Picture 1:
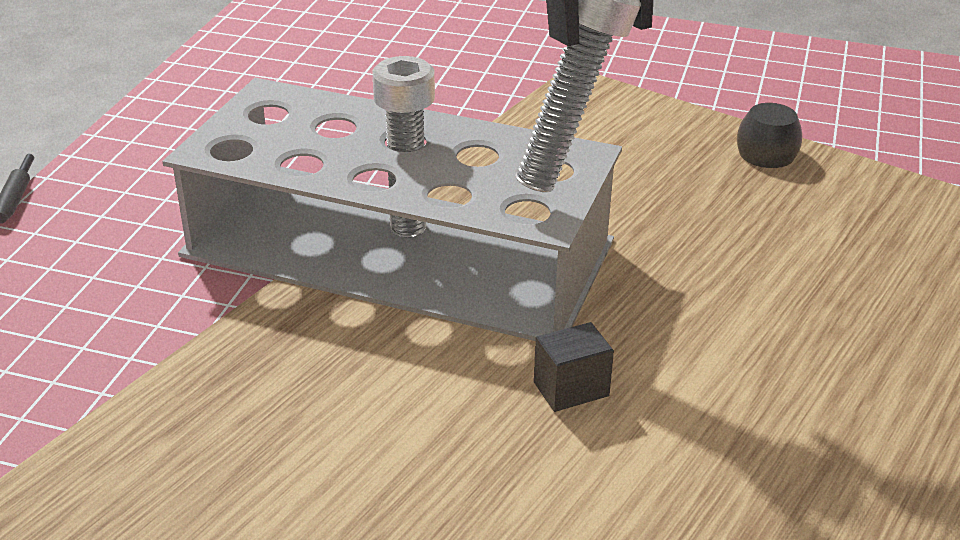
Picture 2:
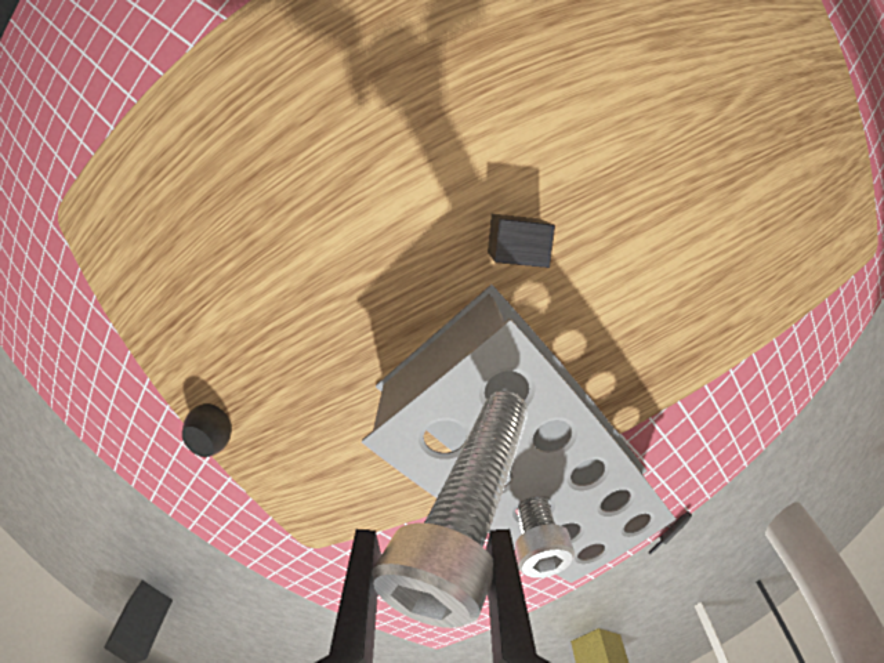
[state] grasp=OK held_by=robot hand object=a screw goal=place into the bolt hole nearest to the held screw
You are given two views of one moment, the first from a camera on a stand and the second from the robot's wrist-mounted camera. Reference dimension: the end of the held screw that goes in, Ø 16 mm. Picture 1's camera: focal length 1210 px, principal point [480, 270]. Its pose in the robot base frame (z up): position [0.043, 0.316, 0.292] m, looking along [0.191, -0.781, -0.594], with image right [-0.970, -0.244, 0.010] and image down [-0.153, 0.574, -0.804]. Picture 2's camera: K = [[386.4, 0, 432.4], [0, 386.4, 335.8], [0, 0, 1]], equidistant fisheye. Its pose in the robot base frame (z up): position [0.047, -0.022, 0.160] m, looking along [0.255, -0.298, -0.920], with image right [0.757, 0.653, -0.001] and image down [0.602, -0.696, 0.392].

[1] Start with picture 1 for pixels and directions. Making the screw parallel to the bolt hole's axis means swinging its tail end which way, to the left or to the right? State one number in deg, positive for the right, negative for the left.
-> -18
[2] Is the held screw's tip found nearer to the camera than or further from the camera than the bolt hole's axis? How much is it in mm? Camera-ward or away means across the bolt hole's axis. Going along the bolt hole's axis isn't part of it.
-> 1.1 mm further
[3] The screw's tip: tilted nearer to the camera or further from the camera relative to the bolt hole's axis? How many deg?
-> 12° nearer
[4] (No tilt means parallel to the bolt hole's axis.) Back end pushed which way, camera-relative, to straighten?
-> Toward the camera.
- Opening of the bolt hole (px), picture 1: [527, 209]
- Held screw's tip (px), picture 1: [534, 183]
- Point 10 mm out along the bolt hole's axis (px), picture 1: [528, 186]
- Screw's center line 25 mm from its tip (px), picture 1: [557, 122]
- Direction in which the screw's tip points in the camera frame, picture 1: [-0.32, 0.86, 0.40]
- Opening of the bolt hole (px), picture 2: [507, 392]
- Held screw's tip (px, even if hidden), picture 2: [506, 408]
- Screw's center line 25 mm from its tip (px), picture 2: [488, 453]
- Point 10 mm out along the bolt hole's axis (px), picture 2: [512, 407]
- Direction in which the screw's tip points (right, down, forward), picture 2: [0.37, -0.39, 0.85]
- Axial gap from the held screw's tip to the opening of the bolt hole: 10.8 mm
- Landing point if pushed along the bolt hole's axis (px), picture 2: [501, 392]
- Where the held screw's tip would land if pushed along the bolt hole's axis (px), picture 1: [533, 207]
